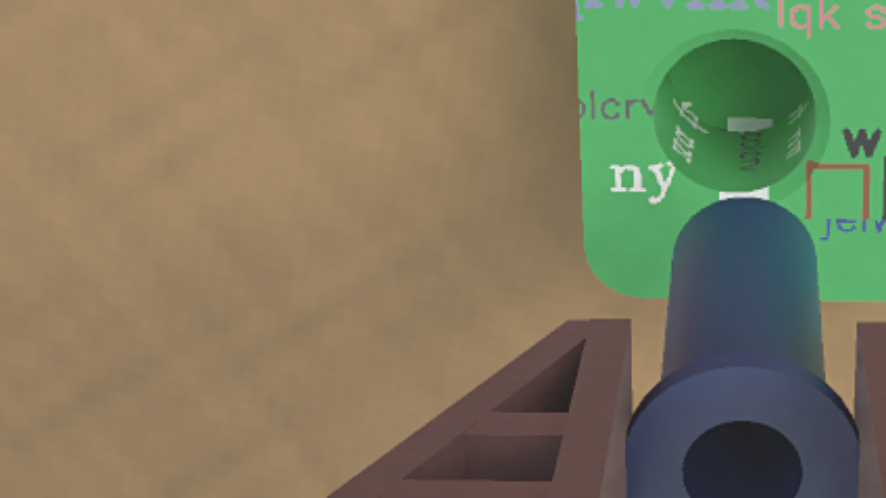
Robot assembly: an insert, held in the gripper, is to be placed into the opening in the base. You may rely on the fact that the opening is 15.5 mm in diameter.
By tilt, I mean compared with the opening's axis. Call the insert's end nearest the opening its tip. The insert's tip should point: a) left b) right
b
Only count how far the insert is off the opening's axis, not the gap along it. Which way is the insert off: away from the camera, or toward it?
away
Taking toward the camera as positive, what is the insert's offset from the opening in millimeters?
-8 mm
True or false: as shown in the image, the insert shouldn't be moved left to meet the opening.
False
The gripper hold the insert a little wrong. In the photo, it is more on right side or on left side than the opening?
Right side
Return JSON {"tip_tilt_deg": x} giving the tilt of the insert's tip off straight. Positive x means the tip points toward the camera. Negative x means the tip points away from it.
{"tip_tilt_deg": 2}
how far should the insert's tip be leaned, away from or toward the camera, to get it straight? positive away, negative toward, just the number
+2°
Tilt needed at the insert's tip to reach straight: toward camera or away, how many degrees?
Away, 2°
